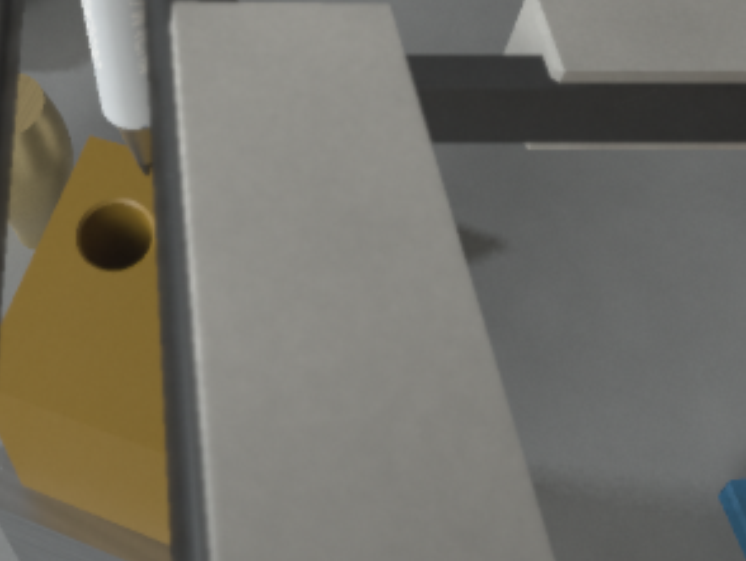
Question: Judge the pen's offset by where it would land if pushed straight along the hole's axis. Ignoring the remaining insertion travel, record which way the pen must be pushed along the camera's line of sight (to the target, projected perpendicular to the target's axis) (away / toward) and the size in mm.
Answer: Toward, 1.6 mm
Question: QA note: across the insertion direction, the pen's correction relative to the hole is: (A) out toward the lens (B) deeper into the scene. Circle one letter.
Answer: A
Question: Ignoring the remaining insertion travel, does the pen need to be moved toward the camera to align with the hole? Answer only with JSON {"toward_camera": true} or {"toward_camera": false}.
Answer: {"toward_camera": true}
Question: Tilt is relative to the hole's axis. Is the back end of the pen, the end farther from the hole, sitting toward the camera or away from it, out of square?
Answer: Away from it
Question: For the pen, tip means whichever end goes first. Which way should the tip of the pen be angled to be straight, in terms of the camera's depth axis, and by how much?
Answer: Away from the camera, 2°
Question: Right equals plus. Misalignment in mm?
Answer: 7.0 mm
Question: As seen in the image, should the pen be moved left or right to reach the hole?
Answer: Left
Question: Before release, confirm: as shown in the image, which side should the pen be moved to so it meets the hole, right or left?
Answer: Left
